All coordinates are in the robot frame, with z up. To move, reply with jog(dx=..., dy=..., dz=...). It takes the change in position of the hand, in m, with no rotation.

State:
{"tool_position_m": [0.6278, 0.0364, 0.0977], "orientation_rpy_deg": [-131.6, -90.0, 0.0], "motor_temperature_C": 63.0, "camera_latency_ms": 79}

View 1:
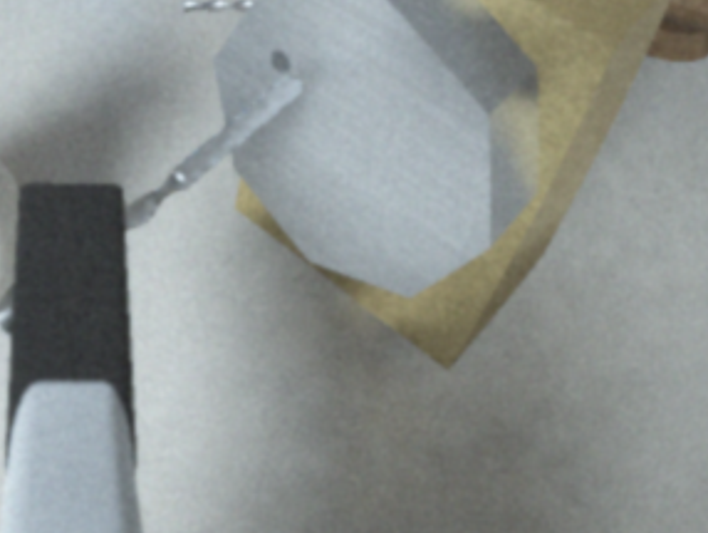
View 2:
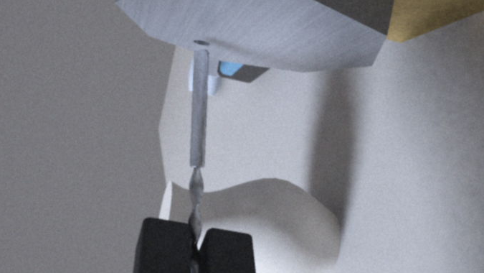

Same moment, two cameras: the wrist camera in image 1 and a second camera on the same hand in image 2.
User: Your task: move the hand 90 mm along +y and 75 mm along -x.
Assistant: jog(dx=-0.0750, dy=0.0900, dz=0.0000)
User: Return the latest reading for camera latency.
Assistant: 79 ms
